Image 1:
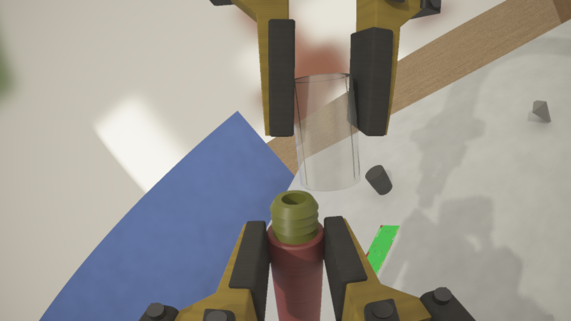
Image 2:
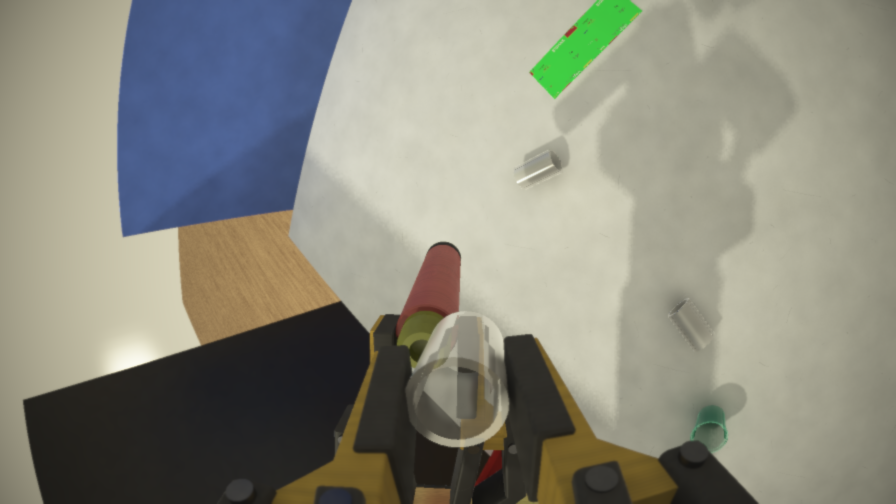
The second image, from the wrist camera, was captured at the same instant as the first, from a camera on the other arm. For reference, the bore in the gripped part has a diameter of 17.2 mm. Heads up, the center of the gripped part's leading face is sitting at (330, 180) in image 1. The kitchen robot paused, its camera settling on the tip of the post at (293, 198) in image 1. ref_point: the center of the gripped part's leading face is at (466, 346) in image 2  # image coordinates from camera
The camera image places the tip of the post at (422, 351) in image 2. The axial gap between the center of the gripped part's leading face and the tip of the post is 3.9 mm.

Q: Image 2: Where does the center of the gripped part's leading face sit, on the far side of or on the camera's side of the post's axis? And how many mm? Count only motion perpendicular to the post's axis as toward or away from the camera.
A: camera's side, 6 mm
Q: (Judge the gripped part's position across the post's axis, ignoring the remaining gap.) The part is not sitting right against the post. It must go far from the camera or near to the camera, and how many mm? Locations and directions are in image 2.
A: Far from the camera, by 6 mm.
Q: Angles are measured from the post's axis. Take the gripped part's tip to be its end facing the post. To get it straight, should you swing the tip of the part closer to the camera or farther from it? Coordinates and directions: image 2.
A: closer
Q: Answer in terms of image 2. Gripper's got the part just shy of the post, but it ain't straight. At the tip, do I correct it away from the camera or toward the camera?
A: Toward
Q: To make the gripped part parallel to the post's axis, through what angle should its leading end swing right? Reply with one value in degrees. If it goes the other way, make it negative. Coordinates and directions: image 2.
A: -4.5
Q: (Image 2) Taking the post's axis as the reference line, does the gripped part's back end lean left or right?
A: left
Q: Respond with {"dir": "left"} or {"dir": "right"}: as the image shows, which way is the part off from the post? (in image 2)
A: {"dir": "right"}
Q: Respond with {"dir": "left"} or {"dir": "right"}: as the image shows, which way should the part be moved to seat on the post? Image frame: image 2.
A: {"dir": "left"}
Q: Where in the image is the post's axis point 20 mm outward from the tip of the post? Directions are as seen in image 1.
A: (290, 140)
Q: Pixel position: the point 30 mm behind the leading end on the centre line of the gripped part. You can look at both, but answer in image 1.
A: (321, 93)
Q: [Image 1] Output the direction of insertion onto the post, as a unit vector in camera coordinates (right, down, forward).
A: [0.06, 0.94, 0.33]
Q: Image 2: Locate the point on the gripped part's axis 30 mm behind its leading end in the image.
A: (457, 393)
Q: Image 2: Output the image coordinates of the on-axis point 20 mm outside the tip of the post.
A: (414, 387)
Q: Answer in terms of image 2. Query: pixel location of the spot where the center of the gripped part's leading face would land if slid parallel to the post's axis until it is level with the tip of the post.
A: (466, 340)
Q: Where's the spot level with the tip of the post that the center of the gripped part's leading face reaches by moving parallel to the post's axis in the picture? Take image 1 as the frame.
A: (330, 190)
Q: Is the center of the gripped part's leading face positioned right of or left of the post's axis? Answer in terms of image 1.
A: right
